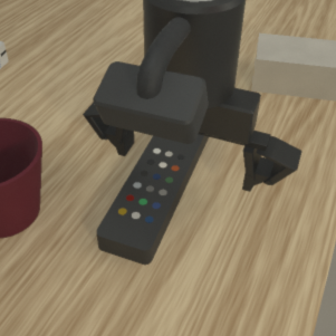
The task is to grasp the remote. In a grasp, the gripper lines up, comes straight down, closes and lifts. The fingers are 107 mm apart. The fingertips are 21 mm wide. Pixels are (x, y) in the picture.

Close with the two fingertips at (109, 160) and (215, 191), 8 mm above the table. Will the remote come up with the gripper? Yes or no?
Yes
